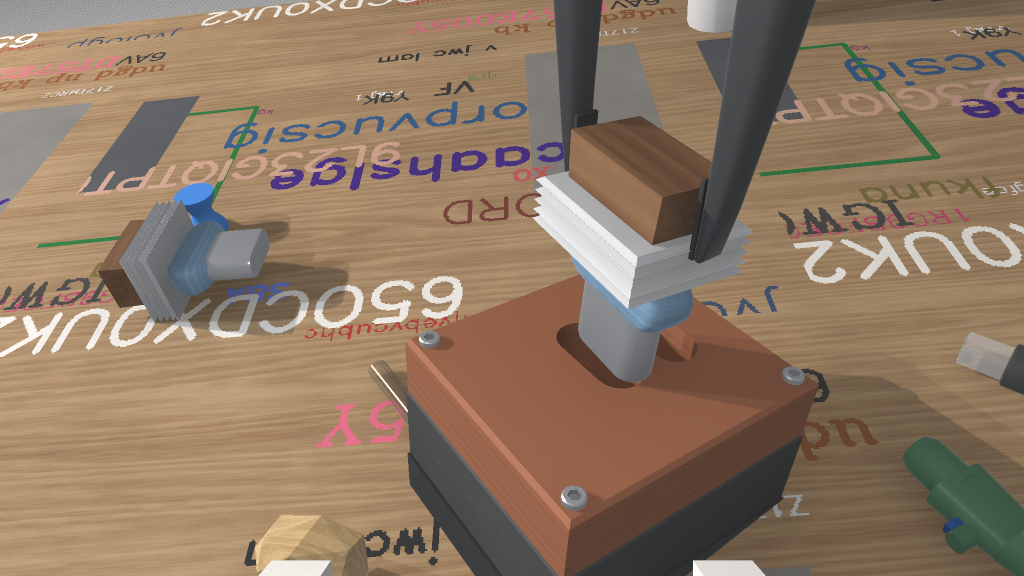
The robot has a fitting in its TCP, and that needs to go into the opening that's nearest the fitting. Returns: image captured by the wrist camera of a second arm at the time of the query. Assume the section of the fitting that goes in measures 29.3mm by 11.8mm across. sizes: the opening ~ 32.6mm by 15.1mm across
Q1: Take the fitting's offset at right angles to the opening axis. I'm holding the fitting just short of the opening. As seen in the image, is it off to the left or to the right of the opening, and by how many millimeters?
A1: To the right, 4 mm
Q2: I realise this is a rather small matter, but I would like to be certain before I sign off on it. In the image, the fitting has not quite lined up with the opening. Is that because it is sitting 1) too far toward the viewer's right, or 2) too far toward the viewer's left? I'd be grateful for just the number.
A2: 1
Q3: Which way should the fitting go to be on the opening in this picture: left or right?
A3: left
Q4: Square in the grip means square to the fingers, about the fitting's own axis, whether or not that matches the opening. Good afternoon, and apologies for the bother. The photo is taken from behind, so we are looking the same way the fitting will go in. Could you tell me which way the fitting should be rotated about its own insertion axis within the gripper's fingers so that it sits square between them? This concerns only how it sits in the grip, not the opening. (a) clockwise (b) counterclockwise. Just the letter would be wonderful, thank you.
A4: b
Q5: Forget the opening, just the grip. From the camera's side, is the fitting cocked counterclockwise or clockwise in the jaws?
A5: clockwise
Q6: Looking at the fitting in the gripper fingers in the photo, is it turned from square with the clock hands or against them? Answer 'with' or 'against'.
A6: with
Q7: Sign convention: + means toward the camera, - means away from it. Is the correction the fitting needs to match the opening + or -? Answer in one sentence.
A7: The correction is +.
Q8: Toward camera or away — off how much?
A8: 1 mm away from the camera.
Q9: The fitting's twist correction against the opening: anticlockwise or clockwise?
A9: The twist correction is anticlockwise.
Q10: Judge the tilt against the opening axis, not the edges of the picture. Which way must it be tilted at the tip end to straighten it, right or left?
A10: right
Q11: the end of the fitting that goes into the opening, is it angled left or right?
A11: left
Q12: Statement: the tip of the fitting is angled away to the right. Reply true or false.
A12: false
